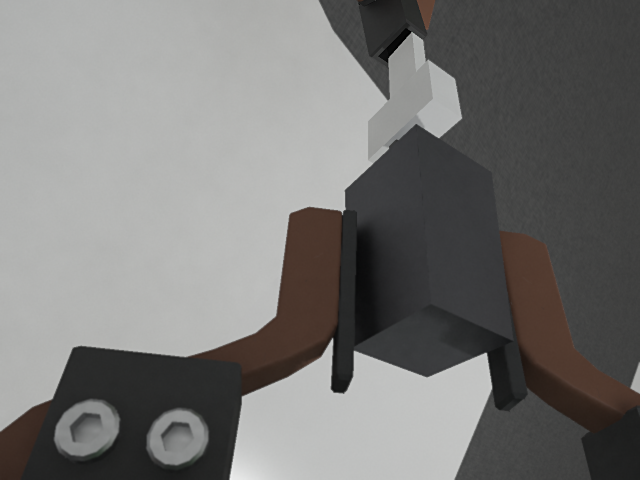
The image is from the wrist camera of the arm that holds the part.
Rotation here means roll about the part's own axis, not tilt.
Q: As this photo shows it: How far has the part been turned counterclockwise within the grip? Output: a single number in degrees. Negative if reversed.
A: -27
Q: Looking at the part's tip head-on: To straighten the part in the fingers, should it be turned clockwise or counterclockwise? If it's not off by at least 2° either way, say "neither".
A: Clockwise
